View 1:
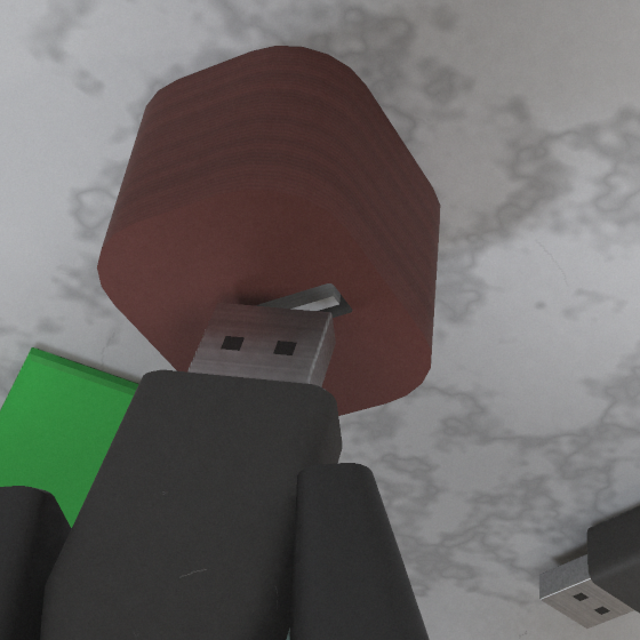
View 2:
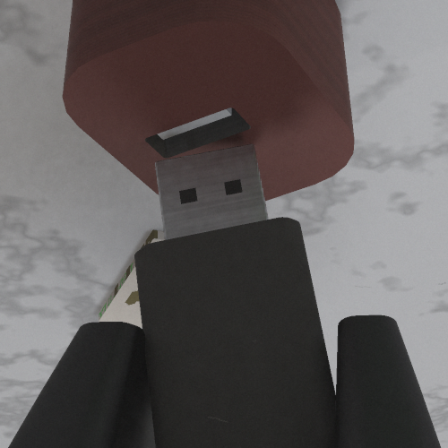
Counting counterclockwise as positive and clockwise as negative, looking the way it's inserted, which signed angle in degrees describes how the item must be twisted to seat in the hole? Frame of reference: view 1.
22.7°
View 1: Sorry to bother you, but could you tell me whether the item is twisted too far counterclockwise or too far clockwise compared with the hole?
Clockwise
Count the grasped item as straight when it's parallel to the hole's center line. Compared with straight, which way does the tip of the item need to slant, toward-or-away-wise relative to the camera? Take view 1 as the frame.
Toward the camera
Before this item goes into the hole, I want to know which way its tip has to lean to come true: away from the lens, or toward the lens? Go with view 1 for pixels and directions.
Toward the lens
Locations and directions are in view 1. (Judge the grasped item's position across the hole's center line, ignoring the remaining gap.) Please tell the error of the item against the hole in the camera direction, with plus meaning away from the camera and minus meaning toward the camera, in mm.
-2 mm
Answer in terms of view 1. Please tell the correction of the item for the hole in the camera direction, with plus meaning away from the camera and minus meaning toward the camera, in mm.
+2 mm
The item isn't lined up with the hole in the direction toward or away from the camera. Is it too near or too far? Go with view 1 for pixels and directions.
Too near
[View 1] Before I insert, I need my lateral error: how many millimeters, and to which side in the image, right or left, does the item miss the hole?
1 mm, left
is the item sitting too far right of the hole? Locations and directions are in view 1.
no
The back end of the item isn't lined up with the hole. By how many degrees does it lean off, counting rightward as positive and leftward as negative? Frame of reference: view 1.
-7.9°
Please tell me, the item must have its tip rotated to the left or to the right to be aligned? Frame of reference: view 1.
To the left.
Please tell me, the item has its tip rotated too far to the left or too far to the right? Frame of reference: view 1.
Too far to the right.
